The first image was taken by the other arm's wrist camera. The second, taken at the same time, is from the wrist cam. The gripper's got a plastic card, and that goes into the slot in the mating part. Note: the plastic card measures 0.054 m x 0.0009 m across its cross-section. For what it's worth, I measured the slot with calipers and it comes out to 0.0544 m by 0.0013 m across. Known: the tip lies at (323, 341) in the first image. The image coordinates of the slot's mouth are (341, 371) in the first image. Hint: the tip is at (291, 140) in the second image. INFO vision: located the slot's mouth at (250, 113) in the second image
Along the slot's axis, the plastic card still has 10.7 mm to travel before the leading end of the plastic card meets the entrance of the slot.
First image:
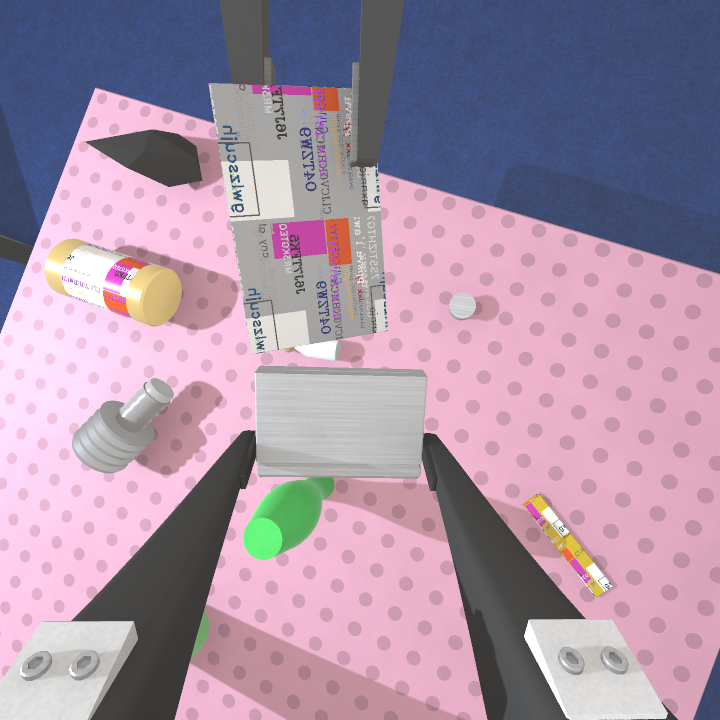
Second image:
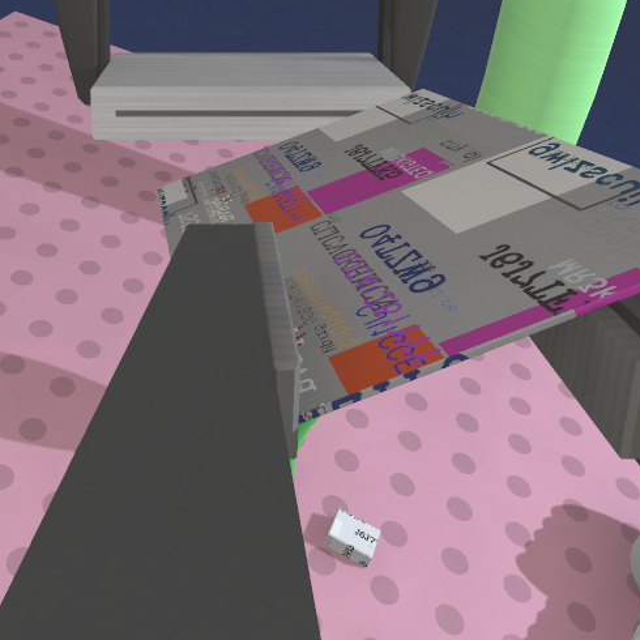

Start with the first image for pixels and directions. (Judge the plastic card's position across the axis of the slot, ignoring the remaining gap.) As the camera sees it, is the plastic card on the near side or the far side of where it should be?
the far side
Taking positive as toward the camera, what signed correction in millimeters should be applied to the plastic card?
+2.7 mm
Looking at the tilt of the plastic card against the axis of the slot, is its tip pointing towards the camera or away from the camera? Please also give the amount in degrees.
4.0 deg away
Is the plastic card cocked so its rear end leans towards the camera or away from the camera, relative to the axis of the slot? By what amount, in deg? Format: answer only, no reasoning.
4.0 deg towards
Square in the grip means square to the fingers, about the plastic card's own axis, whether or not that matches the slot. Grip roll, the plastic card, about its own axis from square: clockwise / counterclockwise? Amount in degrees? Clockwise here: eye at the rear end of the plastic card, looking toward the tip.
19.5 deg counterclockwise
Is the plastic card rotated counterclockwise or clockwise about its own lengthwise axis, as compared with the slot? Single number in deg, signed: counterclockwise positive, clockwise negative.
19.3
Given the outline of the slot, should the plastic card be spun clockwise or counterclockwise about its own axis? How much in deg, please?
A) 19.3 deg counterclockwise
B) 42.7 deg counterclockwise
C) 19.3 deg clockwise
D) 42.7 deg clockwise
C
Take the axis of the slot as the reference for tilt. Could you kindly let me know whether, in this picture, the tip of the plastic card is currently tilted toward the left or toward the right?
The tip is tilted toward the right.
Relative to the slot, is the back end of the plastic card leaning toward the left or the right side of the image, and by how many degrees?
Toward the left side, 6.7 degrees
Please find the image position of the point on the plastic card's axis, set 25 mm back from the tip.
(316, 275)
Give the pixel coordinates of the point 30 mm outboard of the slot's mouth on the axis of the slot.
(343, 292)
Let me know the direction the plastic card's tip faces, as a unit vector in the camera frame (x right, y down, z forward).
[0.08, 0.96, 0.29]
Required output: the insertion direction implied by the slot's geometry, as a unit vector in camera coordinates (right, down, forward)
[-0.03, 0.98, 0.21]
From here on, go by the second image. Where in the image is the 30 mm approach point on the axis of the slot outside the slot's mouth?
(258, 157)
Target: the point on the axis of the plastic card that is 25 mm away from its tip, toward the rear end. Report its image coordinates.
(324, 171)
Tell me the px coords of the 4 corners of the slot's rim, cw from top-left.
(120, 110), (379, 110), (379, 116), (120, 116)
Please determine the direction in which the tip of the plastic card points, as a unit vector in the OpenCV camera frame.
[-0.11, -0.23, 0.97]
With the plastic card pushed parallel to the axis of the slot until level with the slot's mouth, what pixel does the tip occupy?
(286, 125)
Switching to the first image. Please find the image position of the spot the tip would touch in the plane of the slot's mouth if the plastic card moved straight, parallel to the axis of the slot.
(322, 369)
